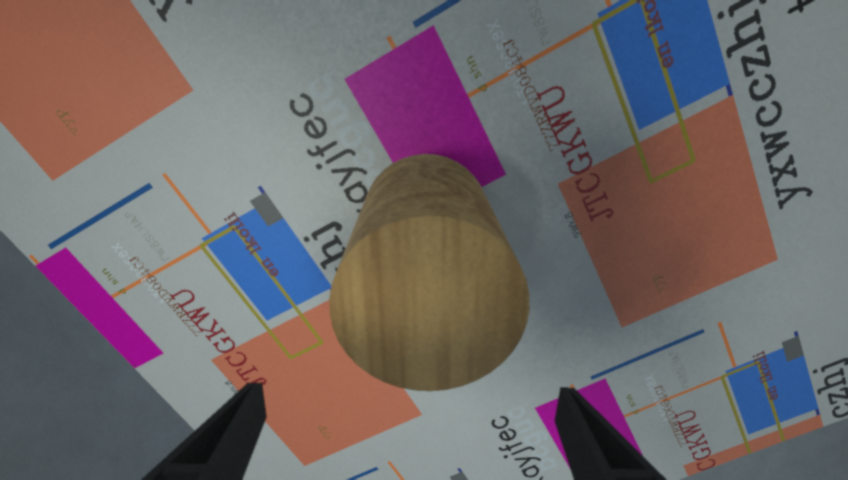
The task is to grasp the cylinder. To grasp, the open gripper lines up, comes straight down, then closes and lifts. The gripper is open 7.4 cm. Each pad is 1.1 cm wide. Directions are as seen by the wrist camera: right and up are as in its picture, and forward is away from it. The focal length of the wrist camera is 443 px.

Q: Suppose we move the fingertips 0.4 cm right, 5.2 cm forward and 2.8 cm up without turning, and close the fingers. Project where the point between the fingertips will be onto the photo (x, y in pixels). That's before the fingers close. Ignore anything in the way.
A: (427, 276)

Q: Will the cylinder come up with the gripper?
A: Yes
